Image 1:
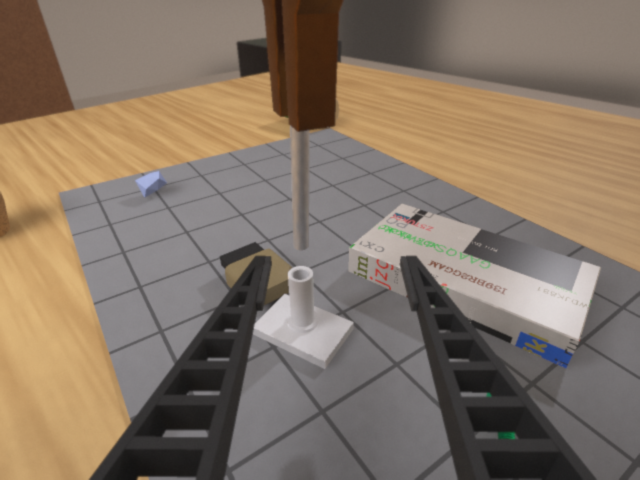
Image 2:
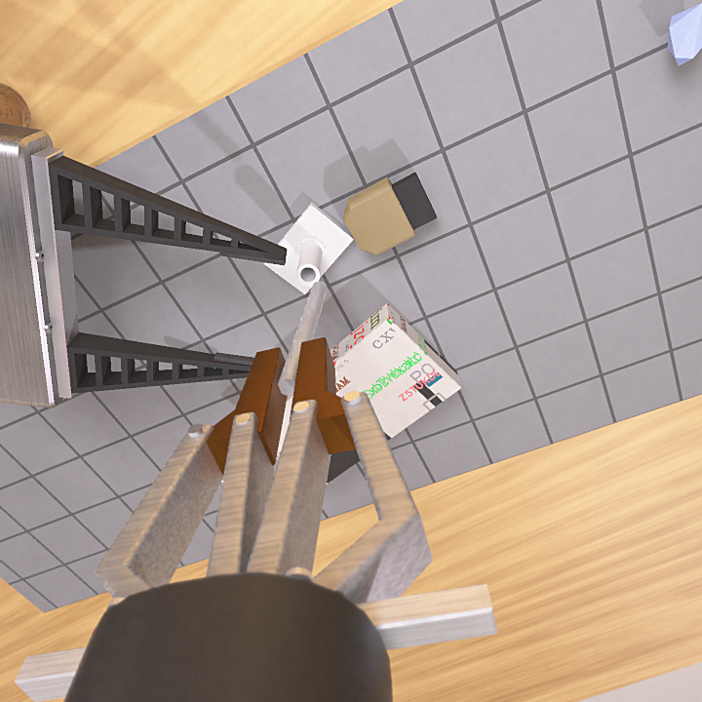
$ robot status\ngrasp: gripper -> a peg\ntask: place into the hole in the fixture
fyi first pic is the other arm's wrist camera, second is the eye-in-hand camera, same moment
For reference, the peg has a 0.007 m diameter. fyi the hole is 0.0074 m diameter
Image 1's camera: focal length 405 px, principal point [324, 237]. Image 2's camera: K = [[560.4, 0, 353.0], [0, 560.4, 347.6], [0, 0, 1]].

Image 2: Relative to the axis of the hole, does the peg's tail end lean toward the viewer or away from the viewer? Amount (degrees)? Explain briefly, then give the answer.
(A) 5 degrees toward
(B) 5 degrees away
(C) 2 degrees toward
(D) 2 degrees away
Tip at [319, 288]
50 mm back along its center line: [301, 345]
If it were straight, that would be at [313, 344]
The difference has a component of 3.7 px away from the viewer
At about 2.27 px/mm, that's 3.7 / 2.27 = 1.6 mm
Its tail end leans asin(1.6 / 50) = 2° that way, so its tip points toward the viewer
Answer: D
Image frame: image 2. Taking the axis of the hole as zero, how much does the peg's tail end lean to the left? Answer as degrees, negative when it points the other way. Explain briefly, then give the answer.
Tip at [319, 288]
50 mm back along its center line: [301, 345]
If it were straight, that would be at [313, 344]
The difference has a component of 11.5 px to the left
At about 2.65 px/mm, that's 11.5 / 2.65 = 4.3 mm
Its tail end leans asin(4.3 / 50) = 5° that way, so its tip points to the right
Answer: 5
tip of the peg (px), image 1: [301, 245]
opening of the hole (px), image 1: [300, 273]
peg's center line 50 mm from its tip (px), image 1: [299, 140]
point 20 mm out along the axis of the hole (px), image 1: [298, 236]
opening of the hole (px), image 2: [308, 275]
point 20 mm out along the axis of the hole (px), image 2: [304, 293]
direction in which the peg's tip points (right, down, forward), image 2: [0.09, -0.53, 0.84]
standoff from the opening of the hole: 11.1 mm
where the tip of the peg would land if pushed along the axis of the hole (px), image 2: [321, 278]
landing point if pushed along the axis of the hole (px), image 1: [302, 265]
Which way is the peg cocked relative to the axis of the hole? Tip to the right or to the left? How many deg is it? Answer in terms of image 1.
left, 1 degree
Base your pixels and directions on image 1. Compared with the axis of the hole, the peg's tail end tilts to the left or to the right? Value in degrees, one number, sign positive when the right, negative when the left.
1
